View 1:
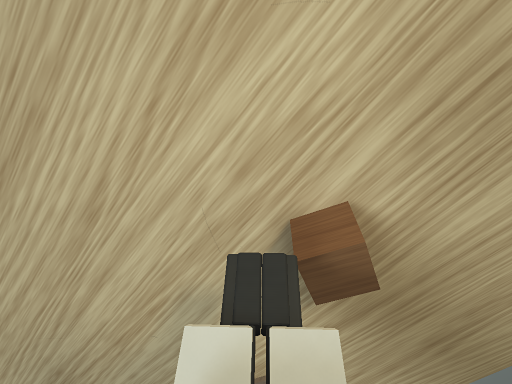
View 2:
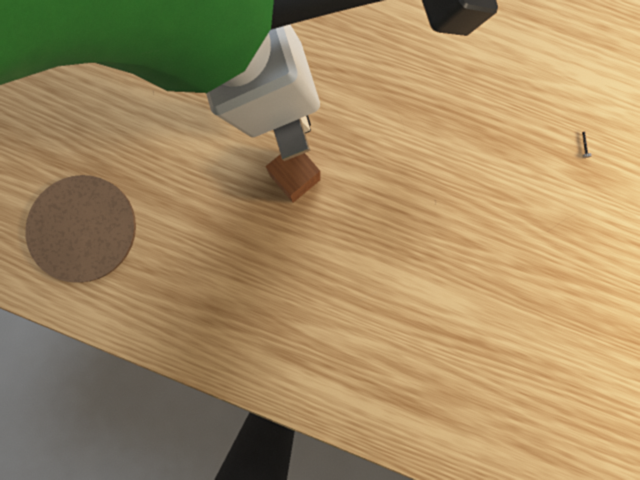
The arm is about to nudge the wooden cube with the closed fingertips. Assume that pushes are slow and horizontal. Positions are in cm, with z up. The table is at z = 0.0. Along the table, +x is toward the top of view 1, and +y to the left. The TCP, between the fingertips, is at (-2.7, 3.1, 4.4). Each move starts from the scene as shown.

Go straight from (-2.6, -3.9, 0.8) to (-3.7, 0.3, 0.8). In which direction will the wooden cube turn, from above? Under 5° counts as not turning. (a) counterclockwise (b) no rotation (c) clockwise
a

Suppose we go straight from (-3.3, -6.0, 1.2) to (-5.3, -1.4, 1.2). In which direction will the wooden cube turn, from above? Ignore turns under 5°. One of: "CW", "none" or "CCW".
CW

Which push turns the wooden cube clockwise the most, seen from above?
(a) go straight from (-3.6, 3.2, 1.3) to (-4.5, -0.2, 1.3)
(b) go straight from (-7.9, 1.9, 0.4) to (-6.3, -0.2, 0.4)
(a)

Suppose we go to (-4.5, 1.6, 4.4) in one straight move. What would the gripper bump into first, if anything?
Nothing

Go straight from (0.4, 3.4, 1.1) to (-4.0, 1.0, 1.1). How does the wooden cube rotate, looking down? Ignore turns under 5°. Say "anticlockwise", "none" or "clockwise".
anticlockwise

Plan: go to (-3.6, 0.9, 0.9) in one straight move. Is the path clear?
No.

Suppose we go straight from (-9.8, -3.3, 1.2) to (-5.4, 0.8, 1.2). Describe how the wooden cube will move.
It slides, and turns clockwise by about 40° (seen from above).

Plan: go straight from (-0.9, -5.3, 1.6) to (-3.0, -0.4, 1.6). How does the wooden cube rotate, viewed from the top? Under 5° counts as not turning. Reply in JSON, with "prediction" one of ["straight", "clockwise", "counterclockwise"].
{"prediction": "counterclockwise"}

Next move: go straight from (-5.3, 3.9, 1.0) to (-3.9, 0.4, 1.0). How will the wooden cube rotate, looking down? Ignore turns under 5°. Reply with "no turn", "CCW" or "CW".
CW

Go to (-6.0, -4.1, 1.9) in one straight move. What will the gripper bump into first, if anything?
The wooden cube
